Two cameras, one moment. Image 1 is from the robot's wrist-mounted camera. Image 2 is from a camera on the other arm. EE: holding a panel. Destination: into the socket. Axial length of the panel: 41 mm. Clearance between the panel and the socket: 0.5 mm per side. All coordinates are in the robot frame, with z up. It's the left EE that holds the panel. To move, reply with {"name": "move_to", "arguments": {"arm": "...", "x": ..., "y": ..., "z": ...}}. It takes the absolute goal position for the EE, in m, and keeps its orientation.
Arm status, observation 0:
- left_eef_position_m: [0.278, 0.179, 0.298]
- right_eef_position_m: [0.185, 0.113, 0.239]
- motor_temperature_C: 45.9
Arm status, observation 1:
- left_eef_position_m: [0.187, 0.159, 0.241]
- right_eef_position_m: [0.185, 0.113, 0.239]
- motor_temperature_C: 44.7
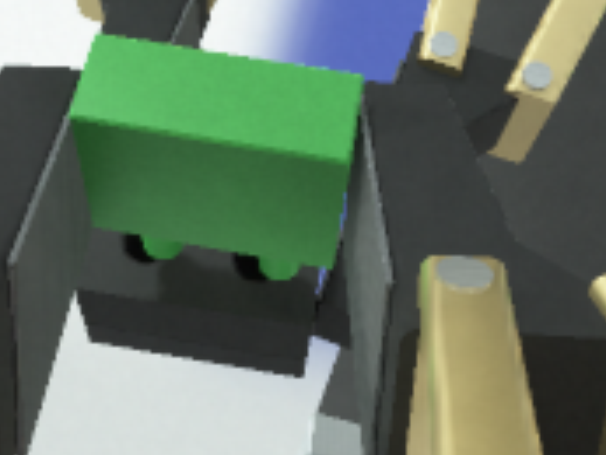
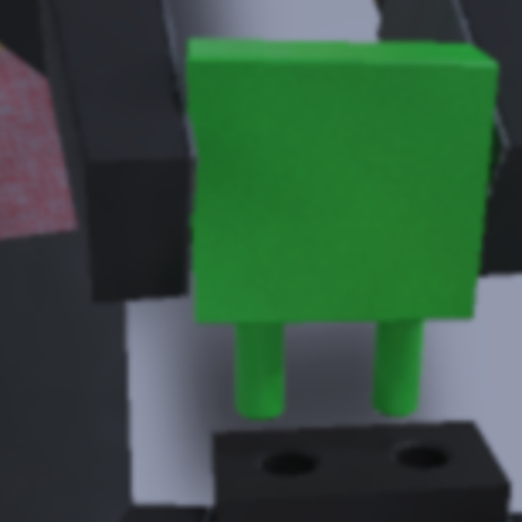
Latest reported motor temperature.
44.7 C
